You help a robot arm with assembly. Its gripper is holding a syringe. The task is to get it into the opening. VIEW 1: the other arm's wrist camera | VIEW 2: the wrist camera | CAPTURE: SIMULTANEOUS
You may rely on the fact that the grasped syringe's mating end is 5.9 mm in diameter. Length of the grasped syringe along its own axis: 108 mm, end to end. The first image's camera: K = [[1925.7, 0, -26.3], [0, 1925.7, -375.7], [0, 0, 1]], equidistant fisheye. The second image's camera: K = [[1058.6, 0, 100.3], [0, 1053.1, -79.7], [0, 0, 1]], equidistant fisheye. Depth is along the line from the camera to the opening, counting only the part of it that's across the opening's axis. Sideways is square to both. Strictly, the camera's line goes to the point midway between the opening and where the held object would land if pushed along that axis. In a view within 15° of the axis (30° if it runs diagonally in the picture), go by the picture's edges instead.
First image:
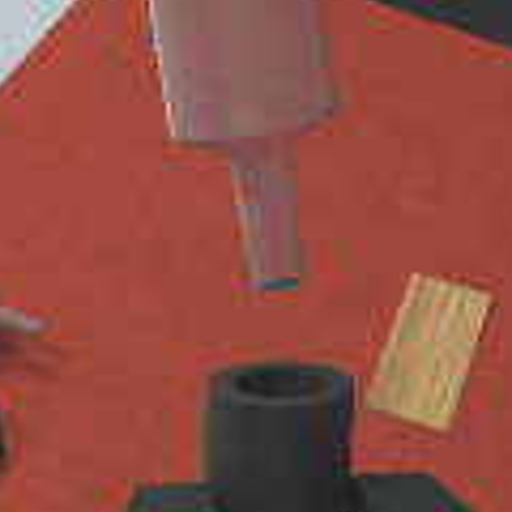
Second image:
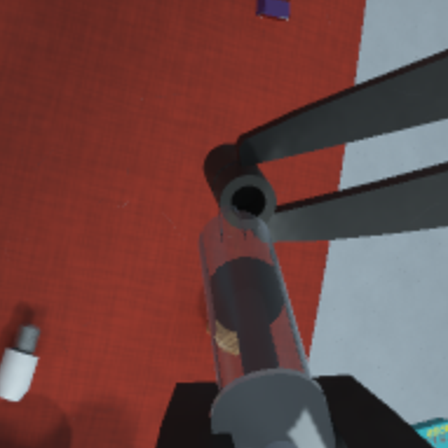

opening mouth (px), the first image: x=280, y=383
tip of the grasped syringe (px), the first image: x=279, y=284
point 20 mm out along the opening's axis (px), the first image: x=284, y=175
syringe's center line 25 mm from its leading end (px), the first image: x=239, y=29
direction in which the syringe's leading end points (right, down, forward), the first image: [0.16, 0.98, -0.13]
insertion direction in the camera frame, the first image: [0.01, 1.00, -0.07]
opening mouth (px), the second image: x=248, y=202
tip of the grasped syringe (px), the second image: x=228, y=213
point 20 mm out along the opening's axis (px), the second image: x=260, y=224
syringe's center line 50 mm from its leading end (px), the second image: x=251, y=320
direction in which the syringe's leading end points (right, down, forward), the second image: [0.02, -0.15, 0.99]
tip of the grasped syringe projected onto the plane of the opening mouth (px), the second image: x=224, y=205
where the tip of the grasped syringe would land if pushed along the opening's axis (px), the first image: x=277, y=364
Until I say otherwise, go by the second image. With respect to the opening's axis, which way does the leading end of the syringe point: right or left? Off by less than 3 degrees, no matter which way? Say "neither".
right
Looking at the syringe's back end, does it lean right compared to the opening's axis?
no
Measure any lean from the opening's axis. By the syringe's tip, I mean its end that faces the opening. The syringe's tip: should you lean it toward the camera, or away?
away
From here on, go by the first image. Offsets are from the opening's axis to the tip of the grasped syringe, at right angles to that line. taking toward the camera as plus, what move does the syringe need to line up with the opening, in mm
+6 mm
